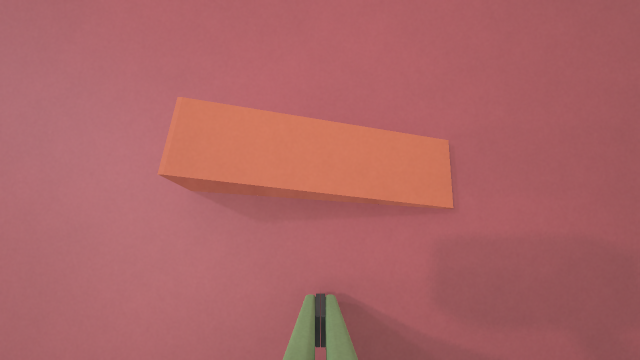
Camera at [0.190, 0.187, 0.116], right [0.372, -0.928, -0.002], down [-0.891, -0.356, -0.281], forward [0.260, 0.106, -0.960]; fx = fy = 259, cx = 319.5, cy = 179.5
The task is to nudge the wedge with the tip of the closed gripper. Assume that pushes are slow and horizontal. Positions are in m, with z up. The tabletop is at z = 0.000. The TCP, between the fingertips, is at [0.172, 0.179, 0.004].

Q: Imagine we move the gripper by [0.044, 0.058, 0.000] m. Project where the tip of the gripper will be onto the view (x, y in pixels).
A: [239, 159]

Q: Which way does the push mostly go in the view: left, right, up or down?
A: up

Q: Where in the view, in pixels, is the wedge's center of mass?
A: [286, 157]

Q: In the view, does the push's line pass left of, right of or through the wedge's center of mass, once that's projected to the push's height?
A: Left of it

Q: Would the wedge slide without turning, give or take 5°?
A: No.
